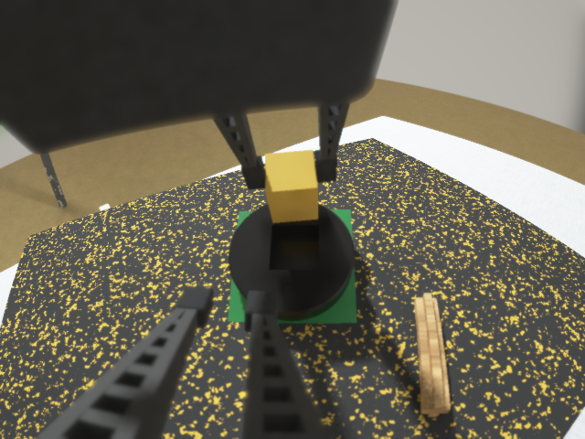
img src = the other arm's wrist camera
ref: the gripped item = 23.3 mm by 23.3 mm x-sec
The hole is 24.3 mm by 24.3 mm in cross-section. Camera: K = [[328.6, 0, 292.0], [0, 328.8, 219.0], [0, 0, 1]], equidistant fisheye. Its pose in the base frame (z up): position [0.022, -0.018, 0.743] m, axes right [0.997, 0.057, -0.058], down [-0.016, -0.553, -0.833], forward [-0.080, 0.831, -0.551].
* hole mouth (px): (294, 246)
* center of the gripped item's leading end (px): (294, 202)
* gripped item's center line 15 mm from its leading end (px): (292, 186)
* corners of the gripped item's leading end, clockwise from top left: (271, 186), (313, 182), (318, 219), (273, 223)
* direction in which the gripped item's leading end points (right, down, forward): [0.07, 0.49, 0.87]
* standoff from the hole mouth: 0.3 mm
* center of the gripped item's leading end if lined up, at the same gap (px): (294, 246)
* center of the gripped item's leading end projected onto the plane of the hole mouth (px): (294, 202)

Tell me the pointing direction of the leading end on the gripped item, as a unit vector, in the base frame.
[-0.01, 0.45, -0.89]

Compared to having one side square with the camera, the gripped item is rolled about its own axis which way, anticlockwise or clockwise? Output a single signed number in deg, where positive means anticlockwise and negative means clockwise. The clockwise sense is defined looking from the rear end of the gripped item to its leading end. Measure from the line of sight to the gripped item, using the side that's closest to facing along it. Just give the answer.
-2

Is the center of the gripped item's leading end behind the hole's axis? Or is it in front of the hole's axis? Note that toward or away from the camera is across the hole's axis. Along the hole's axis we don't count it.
behind

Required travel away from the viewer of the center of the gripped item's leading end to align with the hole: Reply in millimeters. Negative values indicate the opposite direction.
-25.6

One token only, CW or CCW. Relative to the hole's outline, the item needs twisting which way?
CW

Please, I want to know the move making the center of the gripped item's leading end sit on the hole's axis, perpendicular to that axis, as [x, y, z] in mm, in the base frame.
[0.7, -22.9, -11.8]

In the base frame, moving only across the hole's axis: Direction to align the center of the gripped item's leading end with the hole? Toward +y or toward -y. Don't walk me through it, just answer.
-y
